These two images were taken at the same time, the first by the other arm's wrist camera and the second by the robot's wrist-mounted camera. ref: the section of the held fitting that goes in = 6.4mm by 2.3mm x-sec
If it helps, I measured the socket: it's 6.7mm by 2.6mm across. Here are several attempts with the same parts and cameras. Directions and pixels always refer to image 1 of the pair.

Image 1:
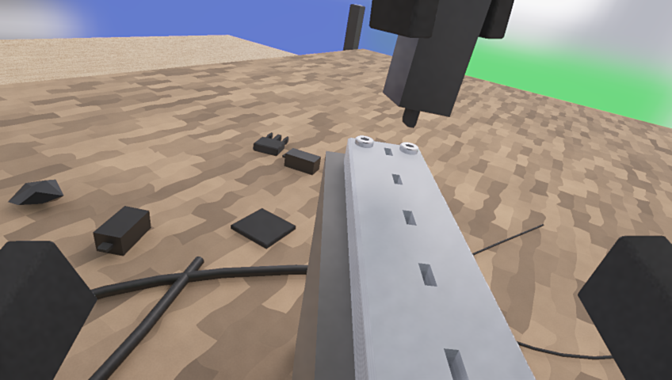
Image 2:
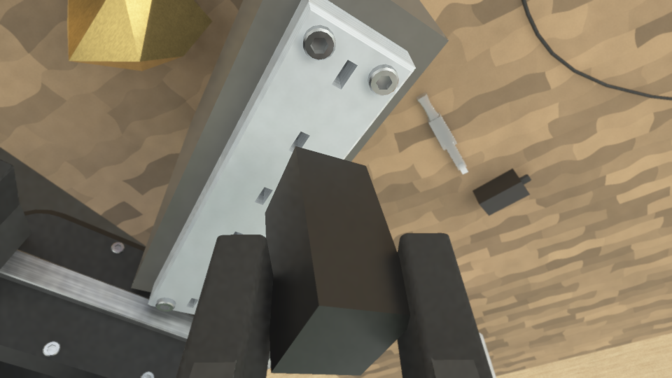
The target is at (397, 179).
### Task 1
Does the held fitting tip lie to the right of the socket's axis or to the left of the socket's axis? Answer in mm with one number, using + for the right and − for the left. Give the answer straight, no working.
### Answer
-1

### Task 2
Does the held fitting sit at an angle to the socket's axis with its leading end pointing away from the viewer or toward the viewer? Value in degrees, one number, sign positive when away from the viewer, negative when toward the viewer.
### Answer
-5

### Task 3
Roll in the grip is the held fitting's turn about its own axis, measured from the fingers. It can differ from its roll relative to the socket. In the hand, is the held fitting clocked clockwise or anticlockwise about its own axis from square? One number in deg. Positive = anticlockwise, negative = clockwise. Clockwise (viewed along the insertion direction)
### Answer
-25

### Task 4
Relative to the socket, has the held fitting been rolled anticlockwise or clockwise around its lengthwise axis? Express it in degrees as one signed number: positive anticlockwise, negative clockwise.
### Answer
7

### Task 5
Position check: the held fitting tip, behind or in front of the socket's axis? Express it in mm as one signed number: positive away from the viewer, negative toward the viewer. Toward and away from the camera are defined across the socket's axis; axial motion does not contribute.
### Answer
5

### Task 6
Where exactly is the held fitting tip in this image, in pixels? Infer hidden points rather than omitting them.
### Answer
(407, 125)

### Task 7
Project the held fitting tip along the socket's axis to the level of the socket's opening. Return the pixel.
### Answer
(395, 172)

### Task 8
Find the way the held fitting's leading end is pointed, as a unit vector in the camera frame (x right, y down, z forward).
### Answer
[-0.22, 0.88, 0.42]

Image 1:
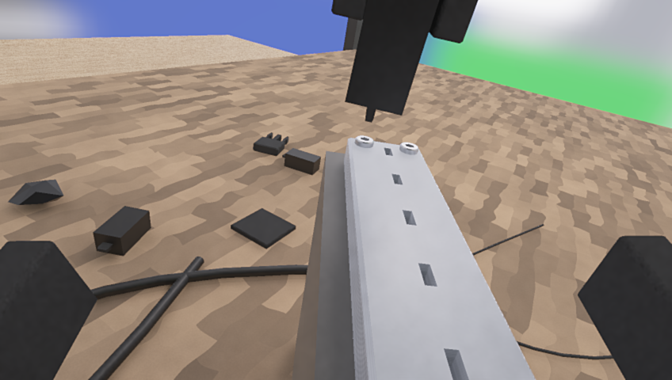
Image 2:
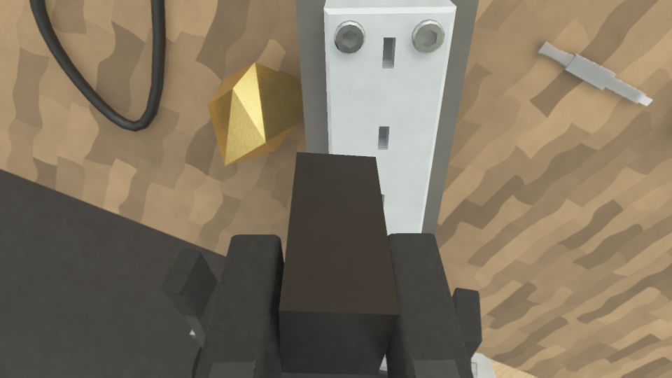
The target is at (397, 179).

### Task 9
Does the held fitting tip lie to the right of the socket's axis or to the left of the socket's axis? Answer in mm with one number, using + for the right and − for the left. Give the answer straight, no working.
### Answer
-12

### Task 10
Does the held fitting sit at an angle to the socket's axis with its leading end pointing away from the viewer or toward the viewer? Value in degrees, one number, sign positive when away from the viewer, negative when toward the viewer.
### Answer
4

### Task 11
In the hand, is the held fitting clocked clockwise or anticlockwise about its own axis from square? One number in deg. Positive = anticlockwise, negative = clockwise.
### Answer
-5

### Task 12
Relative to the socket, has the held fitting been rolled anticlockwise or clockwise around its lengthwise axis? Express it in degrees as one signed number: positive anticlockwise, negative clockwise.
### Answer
-6

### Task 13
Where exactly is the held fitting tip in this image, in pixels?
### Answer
(368, 118)

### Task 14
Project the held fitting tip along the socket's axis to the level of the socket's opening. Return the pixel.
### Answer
(357, 171)

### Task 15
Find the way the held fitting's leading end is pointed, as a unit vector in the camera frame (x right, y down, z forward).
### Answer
[-0.21, 0.80, 0.56]

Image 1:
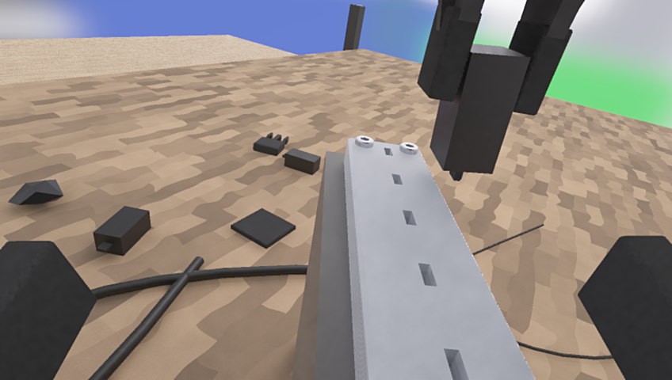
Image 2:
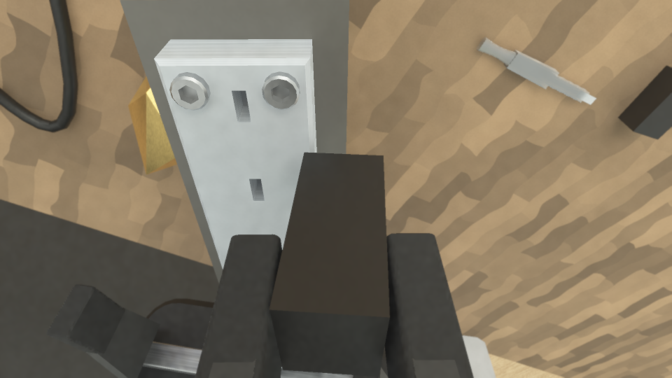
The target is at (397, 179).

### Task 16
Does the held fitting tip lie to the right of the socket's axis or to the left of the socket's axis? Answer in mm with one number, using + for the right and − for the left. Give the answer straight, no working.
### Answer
17

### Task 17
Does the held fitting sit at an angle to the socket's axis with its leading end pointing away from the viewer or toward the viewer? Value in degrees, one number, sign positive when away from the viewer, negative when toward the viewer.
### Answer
2

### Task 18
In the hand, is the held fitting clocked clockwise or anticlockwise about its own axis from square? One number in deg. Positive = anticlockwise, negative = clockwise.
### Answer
0

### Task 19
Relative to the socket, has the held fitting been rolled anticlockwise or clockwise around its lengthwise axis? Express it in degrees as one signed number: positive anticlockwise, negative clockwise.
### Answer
0

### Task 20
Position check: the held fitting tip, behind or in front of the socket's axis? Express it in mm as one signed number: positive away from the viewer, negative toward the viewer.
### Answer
13

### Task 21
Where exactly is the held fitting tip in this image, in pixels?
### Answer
(454, 177)

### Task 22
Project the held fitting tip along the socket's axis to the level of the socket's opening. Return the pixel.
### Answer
(453, 178)

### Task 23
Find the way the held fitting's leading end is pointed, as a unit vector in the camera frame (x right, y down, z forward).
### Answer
[-0.08, 0.86, 0.50]

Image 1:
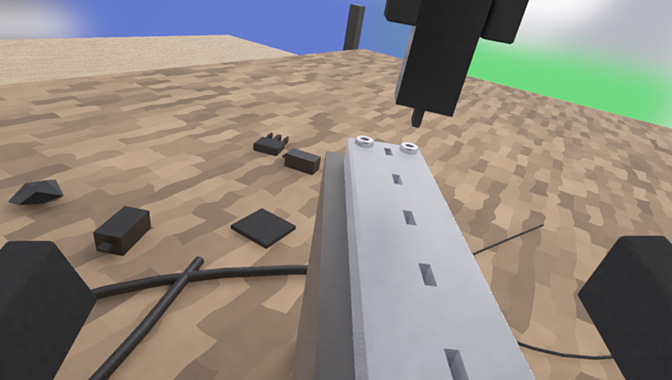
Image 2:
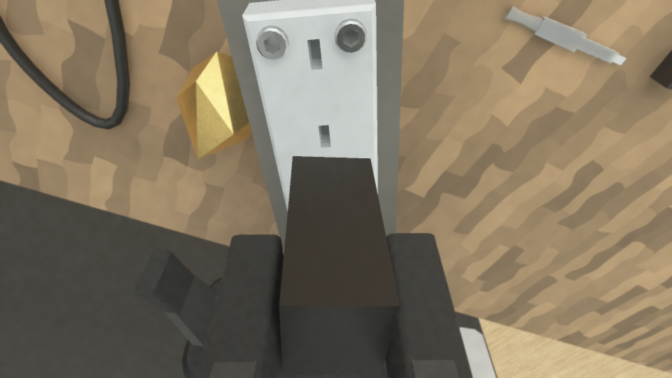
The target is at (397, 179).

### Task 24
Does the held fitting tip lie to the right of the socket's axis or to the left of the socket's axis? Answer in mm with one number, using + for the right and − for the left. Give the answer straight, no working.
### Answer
1

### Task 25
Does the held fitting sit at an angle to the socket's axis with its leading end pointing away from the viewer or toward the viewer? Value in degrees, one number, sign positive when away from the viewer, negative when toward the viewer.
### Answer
-3

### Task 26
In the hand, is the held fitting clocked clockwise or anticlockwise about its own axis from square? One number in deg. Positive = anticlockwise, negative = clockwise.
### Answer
-4

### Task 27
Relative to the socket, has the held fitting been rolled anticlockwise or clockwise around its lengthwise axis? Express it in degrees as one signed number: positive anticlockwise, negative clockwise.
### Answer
-8

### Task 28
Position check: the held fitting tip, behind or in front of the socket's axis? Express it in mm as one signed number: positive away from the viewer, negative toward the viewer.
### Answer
1

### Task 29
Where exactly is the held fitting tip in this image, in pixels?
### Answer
(414, 124)

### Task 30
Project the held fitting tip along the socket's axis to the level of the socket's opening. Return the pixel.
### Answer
(400, 177)

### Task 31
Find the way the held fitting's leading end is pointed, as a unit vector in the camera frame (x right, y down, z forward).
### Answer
[-0.20, 0.87, 0.45]
